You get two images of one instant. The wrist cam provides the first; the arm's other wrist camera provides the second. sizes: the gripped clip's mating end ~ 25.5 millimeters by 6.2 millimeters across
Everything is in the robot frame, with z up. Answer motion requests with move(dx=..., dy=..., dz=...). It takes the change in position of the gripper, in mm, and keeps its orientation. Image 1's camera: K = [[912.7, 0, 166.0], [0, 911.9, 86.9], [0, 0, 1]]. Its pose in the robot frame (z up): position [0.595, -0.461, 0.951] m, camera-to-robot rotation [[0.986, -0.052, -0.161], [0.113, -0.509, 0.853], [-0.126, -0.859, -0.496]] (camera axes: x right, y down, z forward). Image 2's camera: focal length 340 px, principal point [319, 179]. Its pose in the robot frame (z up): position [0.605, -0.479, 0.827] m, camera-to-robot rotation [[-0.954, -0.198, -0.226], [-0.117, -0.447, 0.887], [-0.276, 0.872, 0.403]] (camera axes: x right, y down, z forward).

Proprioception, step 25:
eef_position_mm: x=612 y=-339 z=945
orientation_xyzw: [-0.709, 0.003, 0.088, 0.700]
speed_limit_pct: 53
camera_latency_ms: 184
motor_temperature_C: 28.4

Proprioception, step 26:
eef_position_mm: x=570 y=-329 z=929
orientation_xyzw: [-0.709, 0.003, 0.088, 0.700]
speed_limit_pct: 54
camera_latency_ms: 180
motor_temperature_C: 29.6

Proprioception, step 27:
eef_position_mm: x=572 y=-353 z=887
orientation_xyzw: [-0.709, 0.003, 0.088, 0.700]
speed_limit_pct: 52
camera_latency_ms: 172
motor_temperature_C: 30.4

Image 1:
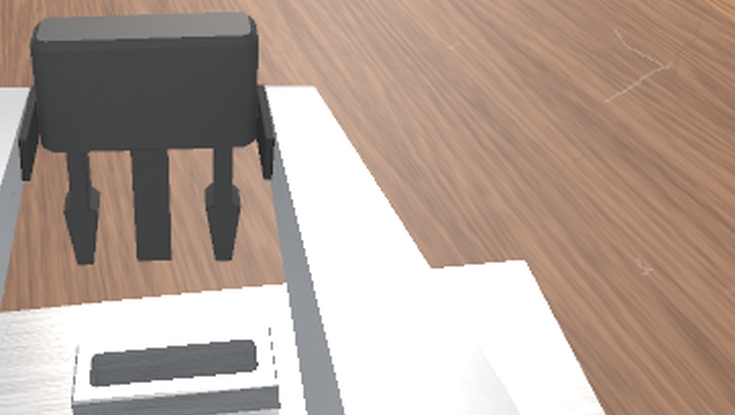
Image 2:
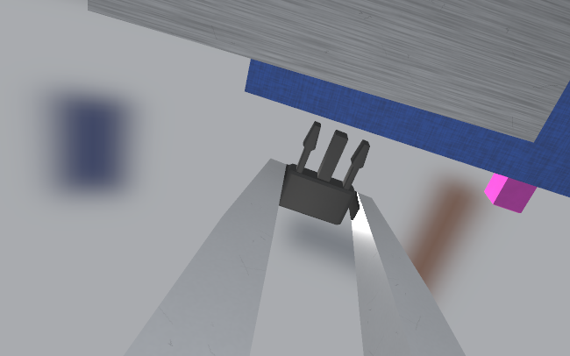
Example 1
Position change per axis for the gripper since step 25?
x=-40 y=-14 z=-58
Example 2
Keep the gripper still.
move(dx=0, dy=0, dz=0)
